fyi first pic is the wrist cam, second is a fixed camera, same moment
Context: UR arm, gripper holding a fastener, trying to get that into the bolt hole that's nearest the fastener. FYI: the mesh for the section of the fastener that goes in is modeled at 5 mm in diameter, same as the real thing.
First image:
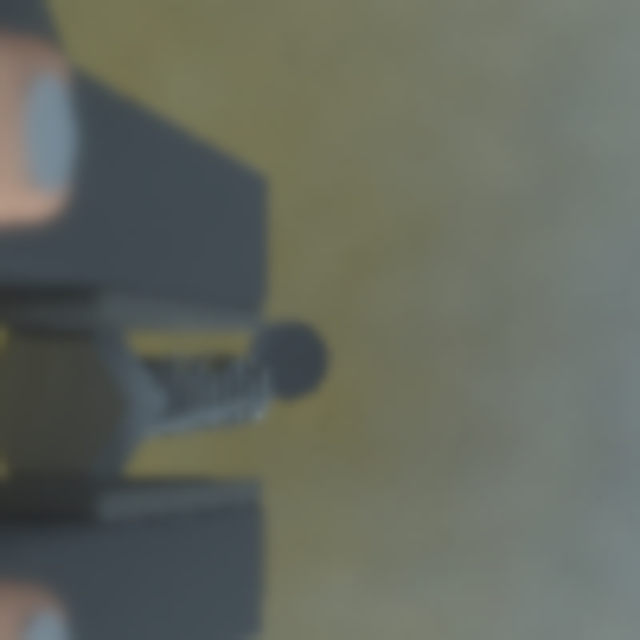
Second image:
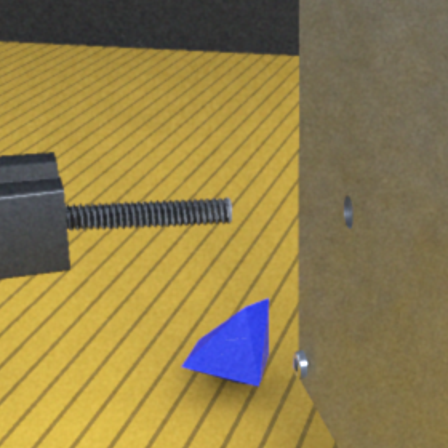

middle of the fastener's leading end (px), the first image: [236, 389]
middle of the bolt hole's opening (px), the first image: [287, 360]
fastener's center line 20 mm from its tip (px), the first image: [151, 396]
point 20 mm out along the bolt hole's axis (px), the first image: [209, 353]
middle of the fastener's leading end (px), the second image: [229, 210]
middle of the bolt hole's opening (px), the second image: [348, 211]
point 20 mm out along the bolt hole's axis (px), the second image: [243, 219]
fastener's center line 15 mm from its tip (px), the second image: [146, 214]
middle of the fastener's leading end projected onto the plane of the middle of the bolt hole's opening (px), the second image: [352, 202]
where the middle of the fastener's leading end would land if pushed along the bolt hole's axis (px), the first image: [321, 392]
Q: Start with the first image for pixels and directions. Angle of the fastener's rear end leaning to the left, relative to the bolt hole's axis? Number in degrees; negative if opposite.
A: -2
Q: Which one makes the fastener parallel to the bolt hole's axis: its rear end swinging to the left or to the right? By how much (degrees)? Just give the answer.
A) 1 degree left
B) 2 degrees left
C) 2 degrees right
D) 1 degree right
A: B
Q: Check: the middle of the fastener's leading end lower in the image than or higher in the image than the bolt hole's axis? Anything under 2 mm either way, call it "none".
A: lower
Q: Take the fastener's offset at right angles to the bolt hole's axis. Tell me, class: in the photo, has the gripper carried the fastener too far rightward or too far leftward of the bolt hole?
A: It has carried it too far rightward.
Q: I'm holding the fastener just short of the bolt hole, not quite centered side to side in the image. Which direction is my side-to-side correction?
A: Leftward.
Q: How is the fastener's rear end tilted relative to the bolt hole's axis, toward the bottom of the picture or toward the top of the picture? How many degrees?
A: 2 degrees down
